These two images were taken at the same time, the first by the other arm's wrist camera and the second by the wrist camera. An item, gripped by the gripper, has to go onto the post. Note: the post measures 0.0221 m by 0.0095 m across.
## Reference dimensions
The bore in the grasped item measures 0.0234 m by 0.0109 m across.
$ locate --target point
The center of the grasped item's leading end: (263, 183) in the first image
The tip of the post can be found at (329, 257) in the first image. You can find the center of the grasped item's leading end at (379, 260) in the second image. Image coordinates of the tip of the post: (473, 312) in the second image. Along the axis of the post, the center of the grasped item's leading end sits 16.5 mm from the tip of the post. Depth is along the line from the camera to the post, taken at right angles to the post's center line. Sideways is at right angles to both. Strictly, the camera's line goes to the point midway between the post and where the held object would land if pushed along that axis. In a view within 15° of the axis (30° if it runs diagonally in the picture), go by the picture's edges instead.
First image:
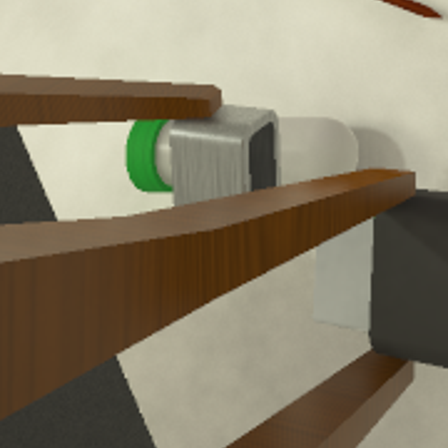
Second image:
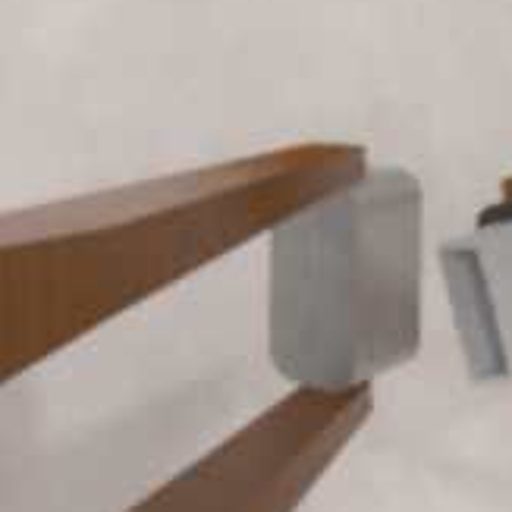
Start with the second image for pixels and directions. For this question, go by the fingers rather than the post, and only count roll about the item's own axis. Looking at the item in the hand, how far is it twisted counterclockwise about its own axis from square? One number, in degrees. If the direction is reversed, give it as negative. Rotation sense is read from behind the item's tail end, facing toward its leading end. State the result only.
0
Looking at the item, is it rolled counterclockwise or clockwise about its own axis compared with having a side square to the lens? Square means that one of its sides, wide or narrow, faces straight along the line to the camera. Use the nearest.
clockwise
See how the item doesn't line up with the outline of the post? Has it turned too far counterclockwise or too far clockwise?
clockwise
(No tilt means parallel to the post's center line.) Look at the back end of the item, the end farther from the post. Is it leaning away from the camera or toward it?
Toward it
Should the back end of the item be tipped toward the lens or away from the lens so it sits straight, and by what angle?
Away from the lens, 10°
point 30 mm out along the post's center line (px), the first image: (205, 237)
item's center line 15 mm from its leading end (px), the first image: (197, 173)
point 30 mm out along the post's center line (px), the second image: (335, 375)
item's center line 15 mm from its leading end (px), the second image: (316, 280)
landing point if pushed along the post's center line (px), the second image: (451, 233)
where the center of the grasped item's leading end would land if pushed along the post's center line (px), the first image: (333, 191)
